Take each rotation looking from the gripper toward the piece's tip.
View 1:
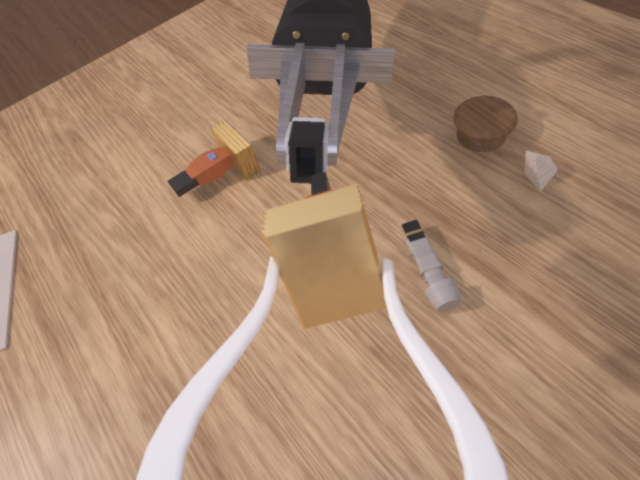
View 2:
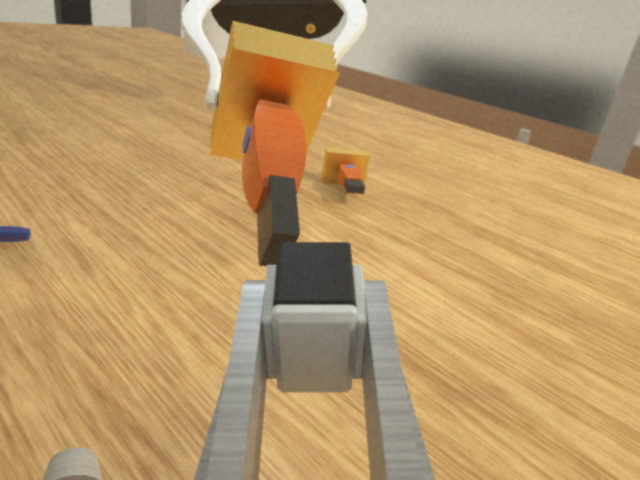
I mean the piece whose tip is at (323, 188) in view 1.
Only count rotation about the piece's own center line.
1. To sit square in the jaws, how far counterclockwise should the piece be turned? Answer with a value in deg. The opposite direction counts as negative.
-18

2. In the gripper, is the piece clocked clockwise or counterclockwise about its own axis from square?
Counterclockwise
